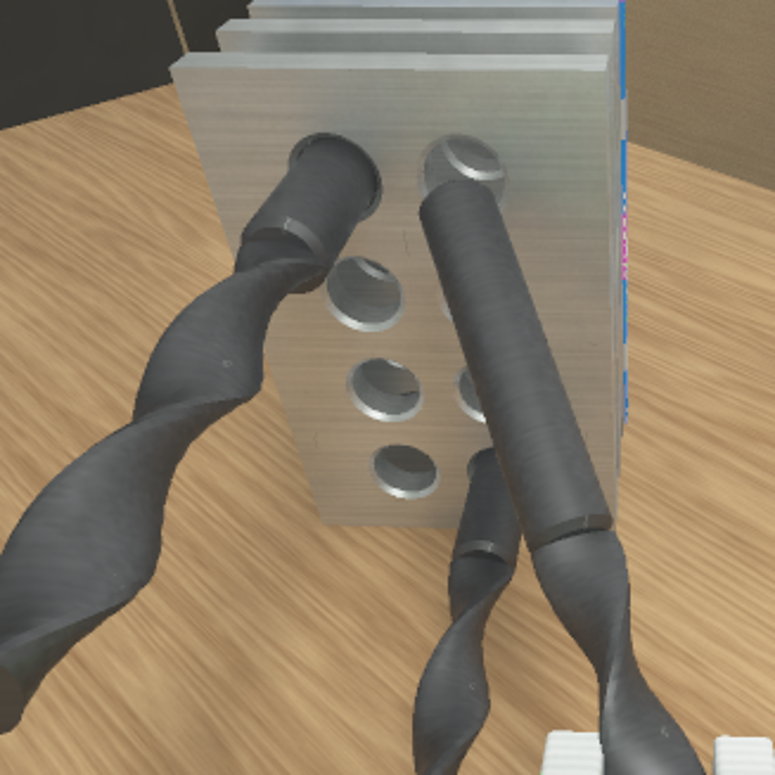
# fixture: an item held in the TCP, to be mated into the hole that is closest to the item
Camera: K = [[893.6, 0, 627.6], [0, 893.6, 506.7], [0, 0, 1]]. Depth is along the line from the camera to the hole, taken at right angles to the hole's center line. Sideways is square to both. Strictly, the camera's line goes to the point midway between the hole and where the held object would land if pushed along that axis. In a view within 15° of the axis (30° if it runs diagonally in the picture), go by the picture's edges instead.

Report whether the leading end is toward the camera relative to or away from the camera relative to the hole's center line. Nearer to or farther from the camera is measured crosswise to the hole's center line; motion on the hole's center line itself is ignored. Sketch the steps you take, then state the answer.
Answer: Leading end at (455, 202), hole at (463, 181)
Gap along the axis ≈ 5.2 mm
Pushed straight in, it lands at (461, 187)
Its miss has a component of 6.2 px away from the camera
Scale that way ≈ 6.08 px/mm
Offset = 6.2 / 6.08 = 1.0 mm
Answer: Away
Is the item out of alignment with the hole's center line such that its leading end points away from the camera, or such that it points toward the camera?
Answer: Toward
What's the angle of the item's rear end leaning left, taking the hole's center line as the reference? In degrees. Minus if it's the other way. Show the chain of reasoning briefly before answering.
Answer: Leading end at (455, 202)
50 mm back along its center line: (558, 500)
If it were straight, that would be at (369, 406)
The difference has a component of 220.9 px right
At about 8.54 px/mm, that's 220.9 / 8.54 = 25.9 mm
Its rear end leans asin(25.9 / 50) = 31° that way, so its leading end points left
Answer: -31
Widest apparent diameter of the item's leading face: 62 px
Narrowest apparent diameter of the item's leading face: 43 px
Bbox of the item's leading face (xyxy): [424, 179, 485, 224]
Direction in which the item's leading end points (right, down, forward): [-0.33, -0.88, 0.34]
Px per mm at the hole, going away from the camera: 6.1
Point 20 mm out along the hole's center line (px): (436, 243)
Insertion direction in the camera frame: [0.04, -0.69, 0.73]
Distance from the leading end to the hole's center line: 1.0 mm
